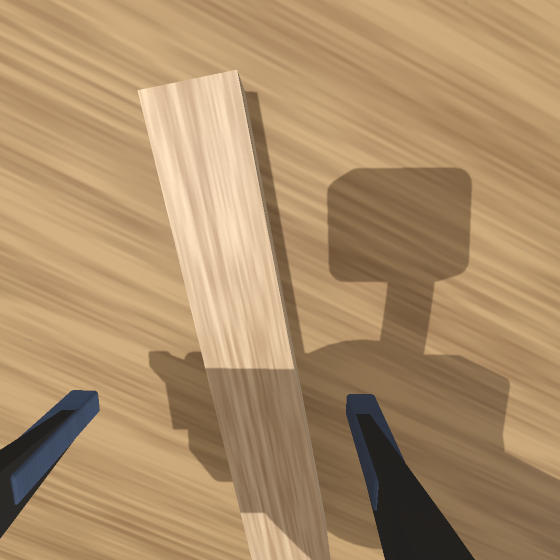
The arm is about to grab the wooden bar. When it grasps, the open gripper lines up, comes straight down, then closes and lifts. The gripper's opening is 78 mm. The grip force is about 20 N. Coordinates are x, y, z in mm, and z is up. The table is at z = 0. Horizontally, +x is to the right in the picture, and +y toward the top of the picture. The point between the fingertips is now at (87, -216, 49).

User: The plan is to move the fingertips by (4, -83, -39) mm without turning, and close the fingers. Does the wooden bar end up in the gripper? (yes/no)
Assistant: yes

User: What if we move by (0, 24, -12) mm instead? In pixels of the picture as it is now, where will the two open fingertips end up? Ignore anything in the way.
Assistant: (109, 318) and (343, 320)

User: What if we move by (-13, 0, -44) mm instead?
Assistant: (120, 346) and (299, 349)

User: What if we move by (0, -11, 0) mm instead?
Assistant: (103, 433) and (344, 436)

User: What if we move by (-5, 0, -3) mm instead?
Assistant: (89, 396) and (330, 399)

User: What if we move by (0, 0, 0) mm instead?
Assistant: (99, 401) and (345, 404)

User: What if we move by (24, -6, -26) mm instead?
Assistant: (196, 379) and (397, 382)

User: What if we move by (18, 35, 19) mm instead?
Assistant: (120, 313) and (436, 317)

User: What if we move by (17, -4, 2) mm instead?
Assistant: (153, 417) and (401, 420)
